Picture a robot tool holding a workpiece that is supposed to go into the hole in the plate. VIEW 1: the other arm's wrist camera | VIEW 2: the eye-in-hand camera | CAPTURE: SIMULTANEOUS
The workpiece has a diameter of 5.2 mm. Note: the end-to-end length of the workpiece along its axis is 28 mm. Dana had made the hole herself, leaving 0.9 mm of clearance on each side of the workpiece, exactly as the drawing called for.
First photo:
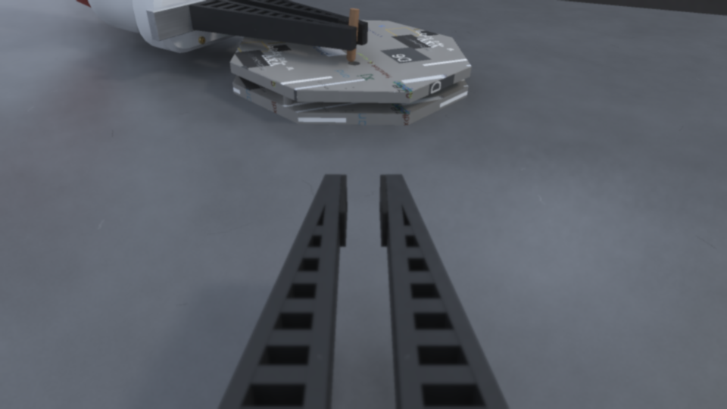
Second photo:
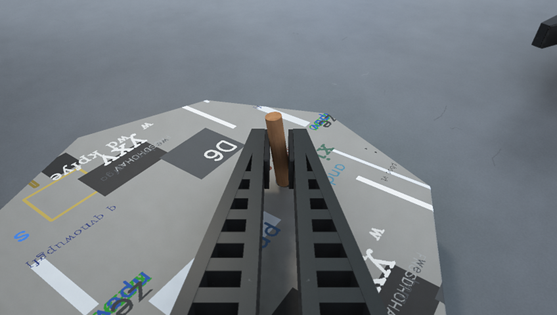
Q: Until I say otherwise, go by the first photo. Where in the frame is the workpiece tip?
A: (350, 61)
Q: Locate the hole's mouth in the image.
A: (354, 63)
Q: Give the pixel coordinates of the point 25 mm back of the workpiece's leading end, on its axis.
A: (354, 15)
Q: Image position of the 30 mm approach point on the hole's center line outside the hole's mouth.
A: (355, 8)
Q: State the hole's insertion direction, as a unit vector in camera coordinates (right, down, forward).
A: [-0.03, 0.82, 0.57]
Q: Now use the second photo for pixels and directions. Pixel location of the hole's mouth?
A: (284, 180)
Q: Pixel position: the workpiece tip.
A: (284, 184)
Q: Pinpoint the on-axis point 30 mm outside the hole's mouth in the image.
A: (285, 107)
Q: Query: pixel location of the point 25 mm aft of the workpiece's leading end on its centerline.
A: (274, 125)
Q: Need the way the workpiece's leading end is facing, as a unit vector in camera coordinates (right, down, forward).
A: [0.13, 0.79, 0.61]
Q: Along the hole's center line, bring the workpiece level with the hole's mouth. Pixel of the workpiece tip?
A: (284, 185)
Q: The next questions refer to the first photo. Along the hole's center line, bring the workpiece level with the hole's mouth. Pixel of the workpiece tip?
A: (350, 62)
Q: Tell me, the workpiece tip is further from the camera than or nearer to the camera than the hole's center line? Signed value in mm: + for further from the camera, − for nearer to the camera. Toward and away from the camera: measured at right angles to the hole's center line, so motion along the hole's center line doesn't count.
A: +1
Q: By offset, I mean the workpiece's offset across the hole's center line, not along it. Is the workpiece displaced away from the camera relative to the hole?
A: Yes
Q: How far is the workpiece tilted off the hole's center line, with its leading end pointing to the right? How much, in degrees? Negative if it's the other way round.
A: -3
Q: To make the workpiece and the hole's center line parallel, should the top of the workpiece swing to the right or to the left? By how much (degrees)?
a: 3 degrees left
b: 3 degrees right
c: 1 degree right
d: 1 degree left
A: a
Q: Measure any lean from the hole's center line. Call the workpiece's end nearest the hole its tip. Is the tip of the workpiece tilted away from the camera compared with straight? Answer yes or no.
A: no
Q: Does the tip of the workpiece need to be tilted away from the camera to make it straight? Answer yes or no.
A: yes
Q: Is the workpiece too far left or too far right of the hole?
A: left
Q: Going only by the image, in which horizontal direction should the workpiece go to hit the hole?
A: Rightward
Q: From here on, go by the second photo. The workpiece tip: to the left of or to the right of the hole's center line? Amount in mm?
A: 0 mm
